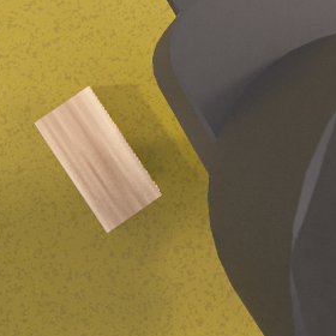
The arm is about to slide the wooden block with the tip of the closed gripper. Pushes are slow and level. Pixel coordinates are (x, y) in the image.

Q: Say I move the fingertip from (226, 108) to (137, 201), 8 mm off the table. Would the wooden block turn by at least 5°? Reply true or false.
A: true
